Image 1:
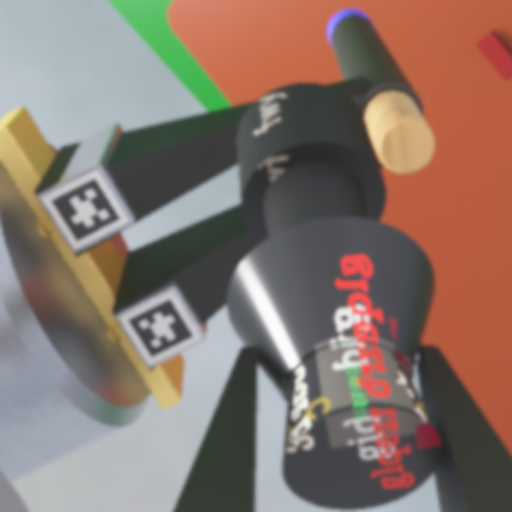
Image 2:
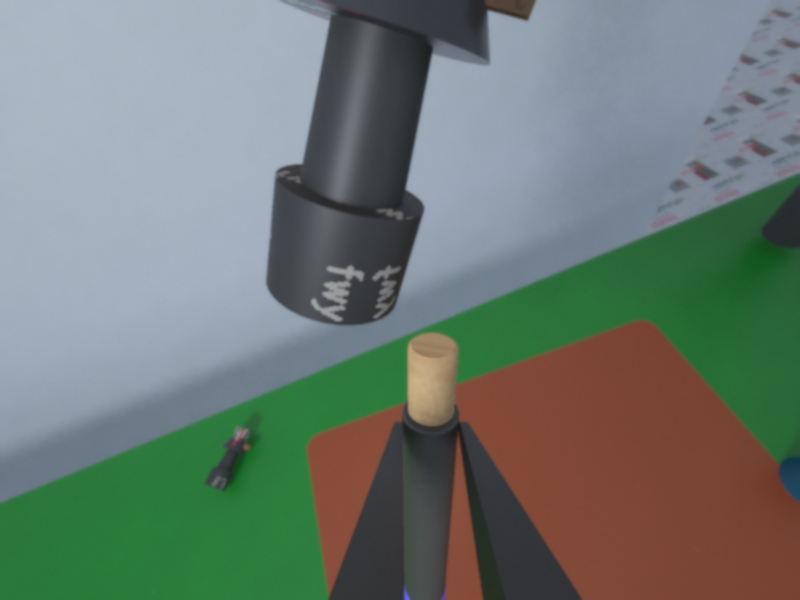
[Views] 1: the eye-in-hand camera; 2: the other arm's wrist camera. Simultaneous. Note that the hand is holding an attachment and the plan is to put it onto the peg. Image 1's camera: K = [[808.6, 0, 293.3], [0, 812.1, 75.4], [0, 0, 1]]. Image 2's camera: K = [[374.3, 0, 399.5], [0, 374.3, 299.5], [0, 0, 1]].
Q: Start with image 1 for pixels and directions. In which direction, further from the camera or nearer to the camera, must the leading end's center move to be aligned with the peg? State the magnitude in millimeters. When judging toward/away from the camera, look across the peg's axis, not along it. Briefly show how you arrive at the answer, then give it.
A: Image 1: leading end at x=302, y=137, peg at x=406, y=147
Image 2: leading end at x=334, y=287, peg at x=432, y=344
Let g be the gap along the axis, d the offset away from image 1's camera, and s the offset to the right in image 1
s ≈ -19.8 mm
In image 1 it looks -9.9 mm out along the axis: 0.37 g + 0.92 d + 0.13 s = -9.9
In image 2 it looks 10.2 mm out along the axis: 0.82 g - 0.04 d + 0.57 s = 10.2
Solving: g = 25.3 mm, d = -18.1 mm
Answer: 18.1 mm further

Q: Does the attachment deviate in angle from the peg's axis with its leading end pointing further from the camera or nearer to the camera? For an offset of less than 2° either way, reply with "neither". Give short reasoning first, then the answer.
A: If it were straight, the attachment would be seen about 19° from end-on
It's seen about 35° from end-on
Its back end leans 35 - 19 = 16° further from the camera, so its leading end points nearer to the camera
Answer: Nearer

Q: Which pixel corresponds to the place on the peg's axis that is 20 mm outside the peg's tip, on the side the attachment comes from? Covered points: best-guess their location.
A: x=422, y=181

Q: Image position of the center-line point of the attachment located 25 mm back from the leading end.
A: x=318, y=224

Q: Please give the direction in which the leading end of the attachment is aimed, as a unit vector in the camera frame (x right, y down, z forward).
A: [-0.10, -0.50, 0.86]

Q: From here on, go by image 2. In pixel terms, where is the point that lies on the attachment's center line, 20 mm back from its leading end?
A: x=353, y=185

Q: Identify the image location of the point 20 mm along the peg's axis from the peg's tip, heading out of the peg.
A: x=435, y=275

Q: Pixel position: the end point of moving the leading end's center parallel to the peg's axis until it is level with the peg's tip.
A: x=344, y=388

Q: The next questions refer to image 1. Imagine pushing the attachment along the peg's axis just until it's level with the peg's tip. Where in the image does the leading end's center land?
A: x=297, y=100

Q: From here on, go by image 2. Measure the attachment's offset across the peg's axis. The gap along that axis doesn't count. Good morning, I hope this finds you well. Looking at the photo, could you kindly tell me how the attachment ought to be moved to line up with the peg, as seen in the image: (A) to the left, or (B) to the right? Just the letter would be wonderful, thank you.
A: B

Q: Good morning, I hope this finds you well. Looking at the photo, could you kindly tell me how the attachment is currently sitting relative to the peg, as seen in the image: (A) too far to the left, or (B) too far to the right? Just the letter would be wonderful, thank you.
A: A
